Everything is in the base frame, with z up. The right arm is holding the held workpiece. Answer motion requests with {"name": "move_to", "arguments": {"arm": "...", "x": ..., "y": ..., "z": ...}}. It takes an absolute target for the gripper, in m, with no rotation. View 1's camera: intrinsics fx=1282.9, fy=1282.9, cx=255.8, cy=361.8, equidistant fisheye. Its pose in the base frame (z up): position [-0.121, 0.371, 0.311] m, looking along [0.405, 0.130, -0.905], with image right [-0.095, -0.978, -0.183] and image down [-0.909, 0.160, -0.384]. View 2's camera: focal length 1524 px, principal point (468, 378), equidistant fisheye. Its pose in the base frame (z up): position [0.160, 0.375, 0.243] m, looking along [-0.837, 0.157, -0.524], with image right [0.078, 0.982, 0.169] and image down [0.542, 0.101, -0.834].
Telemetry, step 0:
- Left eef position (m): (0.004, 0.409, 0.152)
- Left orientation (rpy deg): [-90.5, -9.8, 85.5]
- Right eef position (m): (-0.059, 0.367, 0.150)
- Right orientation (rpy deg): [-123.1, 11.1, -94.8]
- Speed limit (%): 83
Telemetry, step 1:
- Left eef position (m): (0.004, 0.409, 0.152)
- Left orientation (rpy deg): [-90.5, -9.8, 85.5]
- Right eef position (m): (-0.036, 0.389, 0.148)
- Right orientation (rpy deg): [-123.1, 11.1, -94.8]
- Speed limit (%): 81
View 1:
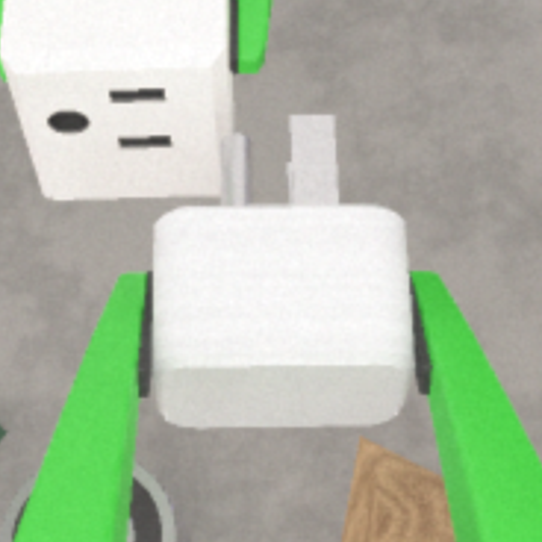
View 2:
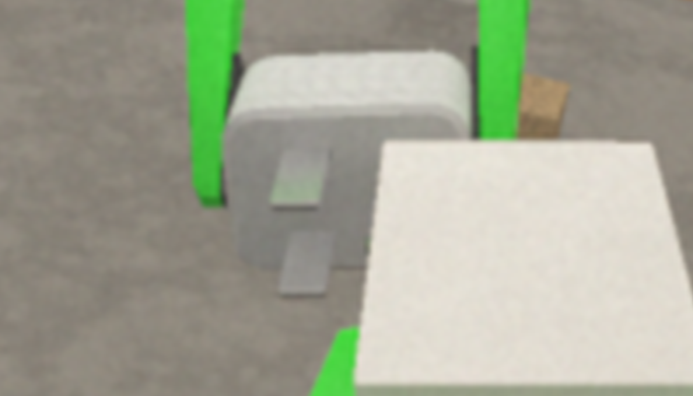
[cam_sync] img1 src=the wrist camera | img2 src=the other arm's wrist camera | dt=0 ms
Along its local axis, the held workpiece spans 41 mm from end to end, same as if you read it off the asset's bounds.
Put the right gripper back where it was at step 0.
{"name": "move_to", "arguments": {"arm": "right", "x": -0.059, "y": 0.367, "z": 0.150}}
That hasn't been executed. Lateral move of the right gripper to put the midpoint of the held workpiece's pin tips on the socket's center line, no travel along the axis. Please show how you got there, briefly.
Now at (-0.036, 0.389, 0.148)
Move by (0.002, 0.024, 0.006)
x: -0.036 + 0.002 = -0.034
y: 0.389 + 0.024 = 0.413
z: 0.148 + 0.006 = 0.154
Answer: {"name": "move_to", "arguments": {"arm": "right", "x": -0.034, "y": 0.413, "z": 0.154}}
